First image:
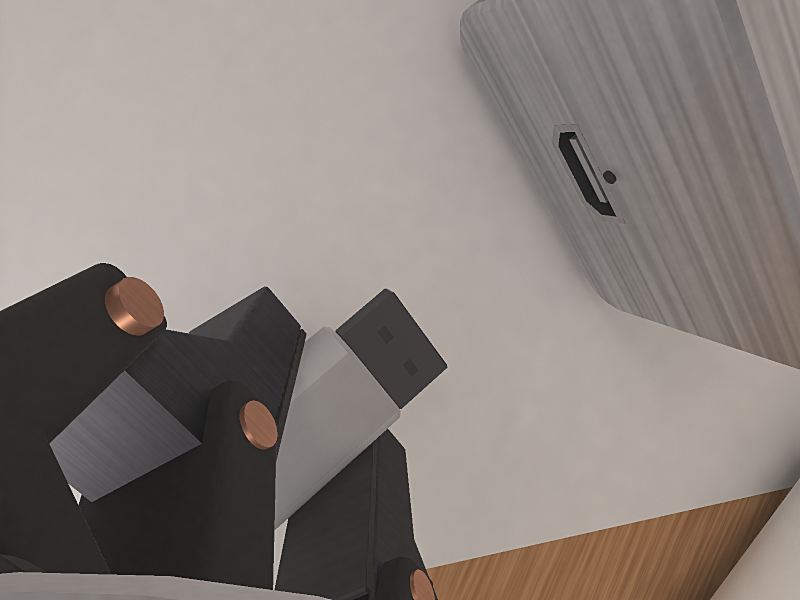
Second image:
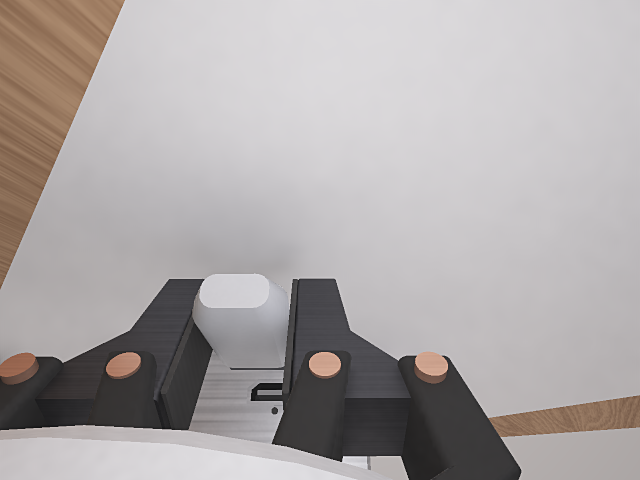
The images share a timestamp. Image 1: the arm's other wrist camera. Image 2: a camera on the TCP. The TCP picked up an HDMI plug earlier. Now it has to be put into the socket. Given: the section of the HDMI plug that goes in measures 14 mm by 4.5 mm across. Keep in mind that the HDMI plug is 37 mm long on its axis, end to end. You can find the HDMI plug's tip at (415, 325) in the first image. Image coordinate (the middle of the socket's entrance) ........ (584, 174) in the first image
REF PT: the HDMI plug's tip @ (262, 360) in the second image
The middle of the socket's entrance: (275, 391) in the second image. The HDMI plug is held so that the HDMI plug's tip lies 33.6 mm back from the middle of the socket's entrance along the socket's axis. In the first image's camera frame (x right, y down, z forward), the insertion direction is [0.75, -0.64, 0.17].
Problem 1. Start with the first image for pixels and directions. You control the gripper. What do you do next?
It's lined up and straight, so guide it straight in.

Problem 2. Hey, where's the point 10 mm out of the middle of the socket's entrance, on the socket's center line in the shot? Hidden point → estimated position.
(536, 217)

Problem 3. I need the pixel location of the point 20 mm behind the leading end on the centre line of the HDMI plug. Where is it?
(301, 425)

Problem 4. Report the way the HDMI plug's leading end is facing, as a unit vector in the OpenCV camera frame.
[0.75, -0.64, 0.17]

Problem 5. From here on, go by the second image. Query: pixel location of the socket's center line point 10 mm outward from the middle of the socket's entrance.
(272, 383)

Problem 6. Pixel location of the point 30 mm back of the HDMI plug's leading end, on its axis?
(242, 309)

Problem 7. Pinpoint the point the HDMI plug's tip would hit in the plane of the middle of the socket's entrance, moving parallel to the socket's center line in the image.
(275, 392)

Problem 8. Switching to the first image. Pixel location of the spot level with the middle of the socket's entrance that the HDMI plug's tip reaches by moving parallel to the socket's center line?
(586, 175)
